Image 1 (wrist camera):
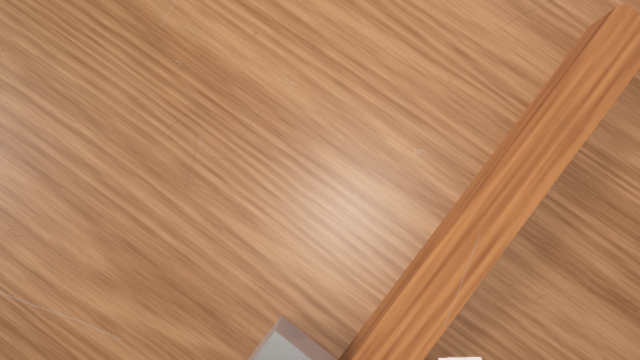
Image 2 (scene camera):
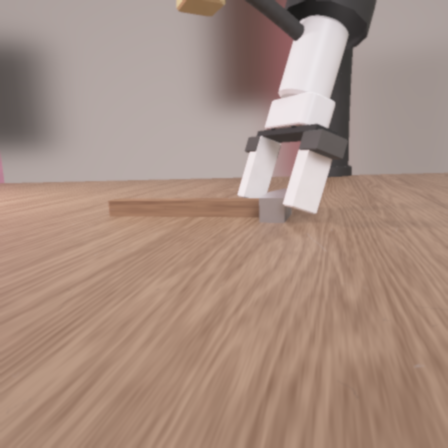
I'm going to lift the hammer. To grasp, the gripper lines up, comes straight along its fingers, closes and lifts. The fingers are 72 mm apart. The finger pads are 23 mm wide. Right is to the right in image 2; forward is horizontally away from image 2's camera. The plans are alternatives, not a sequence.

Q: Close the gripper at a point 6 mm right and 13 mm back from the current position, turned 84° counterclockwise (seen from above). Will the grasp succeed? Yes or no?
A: Yes

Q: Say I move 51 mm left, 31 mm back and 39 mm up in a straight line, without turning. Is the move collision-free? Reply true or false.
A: true
